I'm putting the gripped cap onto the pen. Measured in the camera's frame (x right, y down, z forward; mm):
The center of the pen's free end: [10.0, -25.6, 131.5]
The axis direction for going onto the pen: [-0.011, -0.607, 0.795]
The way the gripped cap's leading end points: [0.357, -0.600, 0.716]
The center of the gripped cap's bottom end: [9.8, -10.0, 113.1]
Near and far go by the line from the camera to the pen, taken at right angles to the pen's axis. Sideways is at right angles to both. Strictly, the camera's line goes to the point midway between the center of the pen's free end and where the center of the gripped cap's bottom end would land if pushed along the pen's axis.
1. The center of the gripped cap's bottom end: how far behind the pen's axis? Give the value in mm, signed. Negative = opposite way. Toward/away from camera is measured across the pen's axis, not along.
+1.2

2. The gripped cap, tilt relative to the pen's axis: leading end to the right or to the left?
Right

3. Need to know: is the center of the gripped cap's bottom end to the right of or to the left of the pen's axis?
Left
